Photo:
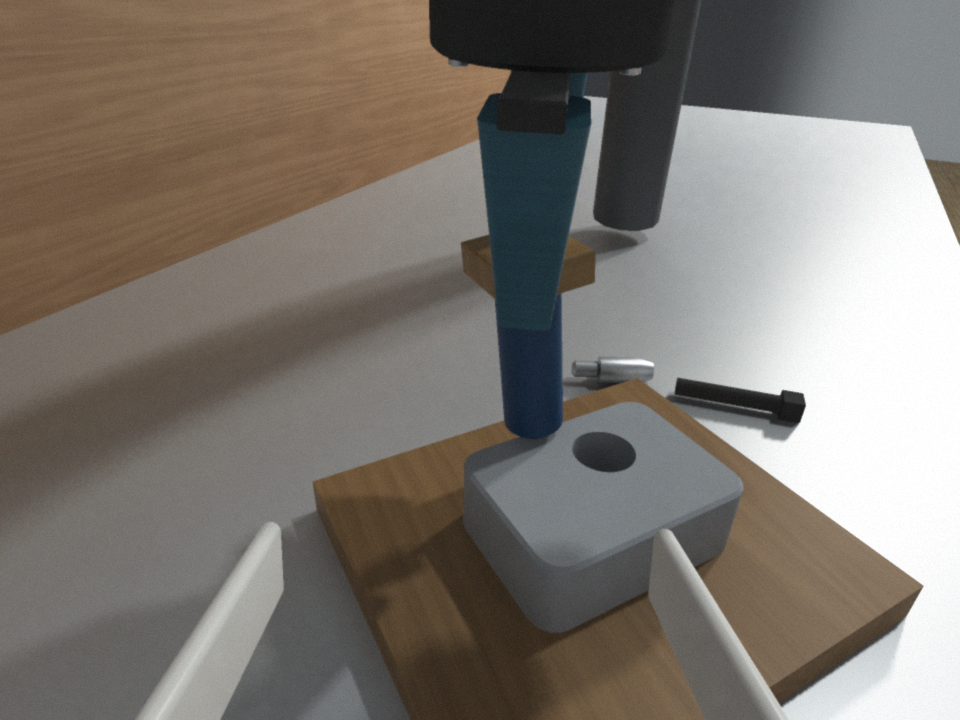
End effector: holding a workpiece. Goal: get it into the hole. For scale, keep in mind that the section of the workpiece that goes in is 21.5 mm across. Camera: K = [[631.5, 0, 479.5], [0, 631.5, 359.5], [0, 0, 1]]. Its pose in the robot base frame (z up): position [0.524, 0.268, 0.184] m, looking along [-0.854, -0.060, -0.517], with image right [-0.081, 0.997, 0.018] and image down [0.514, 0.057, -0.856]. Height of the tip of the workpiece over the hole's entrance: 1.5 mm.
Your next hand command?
Tilt the workpiece's back end 5° right and 4° farther from the camera, pivoting on its tip. Move the workpiece 26 mm right and 9 mm closer to the camera. Then slide it straight in.
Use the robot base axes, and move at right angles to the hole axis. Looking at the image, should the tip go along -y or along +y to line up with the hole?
+y
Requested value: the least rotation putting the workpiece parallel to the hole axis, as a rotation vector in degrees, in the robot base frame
[-5, -3, 0]
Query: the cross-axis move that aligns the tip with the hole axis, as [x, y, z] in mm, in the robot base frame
[11.8, 24.8, 0.0]
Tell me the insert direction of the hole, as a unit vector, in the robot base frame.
[0.00, 0.00, -1.00]
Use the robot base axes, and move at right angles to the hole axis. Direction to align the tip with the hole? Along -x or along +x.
+x
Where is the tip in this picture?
(533, 423)
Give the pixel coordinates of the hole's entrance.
(603, 451)
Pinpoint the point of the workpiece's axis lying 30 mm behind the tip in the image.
(530, 355)
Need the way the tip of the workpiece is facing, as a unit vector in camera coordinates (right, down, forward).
[0.08, 0.83, 0.56]
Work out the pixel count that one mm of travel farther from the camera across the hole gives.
1.8
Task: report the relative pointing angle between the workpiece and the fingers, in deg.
6°
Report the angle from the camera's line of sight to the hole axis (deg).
52°
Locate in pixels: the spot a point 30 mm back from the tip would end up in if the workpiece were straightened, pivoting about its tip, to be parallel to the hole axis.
(539, 352)
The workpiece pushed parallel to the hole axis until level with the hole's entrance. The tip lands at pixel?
(533, 426)
